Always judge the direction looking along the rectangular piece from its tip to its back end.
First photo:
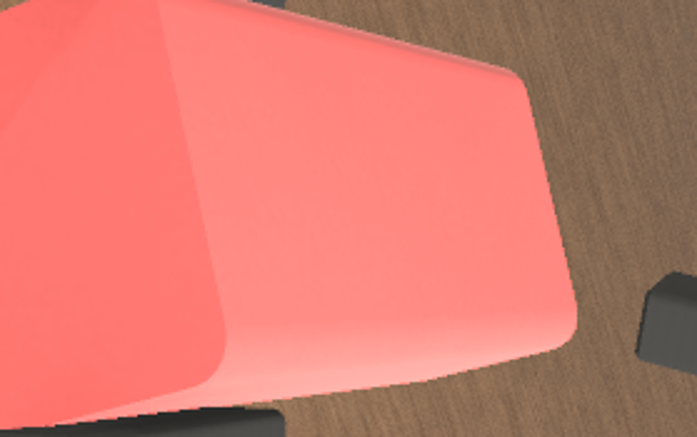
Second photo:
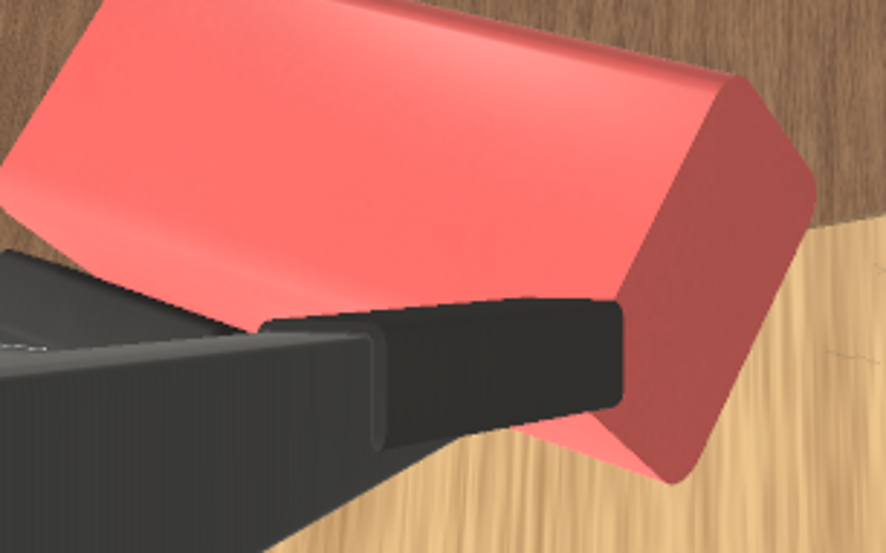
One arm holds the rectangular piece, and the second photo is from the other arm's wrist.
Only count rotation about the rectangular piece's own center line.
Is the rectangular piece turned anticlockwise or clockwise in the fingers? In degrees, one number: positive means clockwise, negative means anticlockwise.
14
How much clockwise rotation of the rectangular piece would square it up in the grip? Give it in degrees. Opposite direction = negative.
-14
